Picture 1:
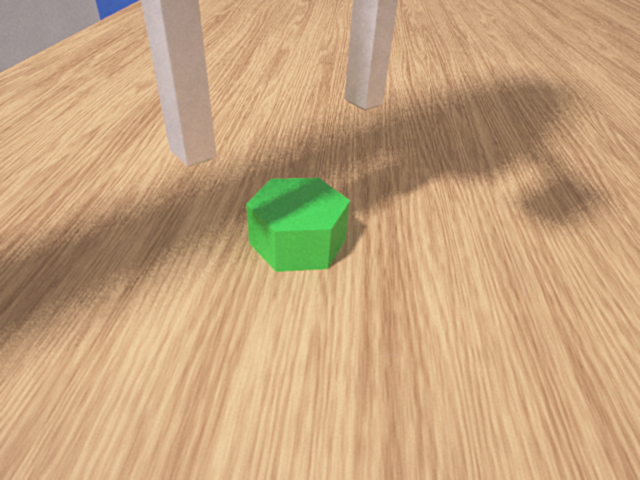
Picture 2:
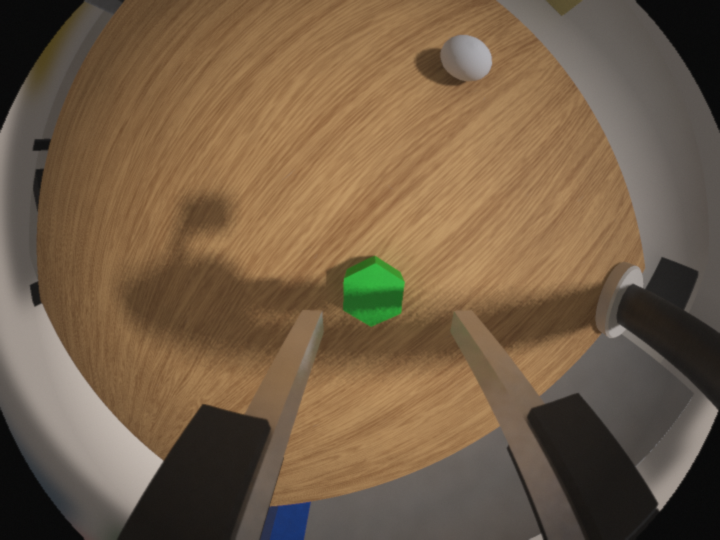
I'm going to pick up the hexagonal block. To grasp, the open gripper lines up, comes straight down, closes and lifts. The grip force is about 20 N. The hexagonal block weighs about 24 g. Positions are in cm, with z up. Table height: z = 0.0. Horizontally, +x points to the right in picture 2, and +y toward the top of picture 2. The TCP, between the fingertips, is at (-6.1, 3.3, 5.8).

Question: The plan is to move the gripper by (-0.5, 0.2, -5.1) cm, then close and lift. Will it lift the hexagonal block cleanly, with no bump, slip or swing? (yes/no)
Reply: yes

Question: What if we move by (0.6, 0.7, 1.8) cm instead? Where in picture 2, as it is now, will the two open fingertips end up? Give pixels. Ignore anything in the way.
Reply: (329, 326) and (478, 324)
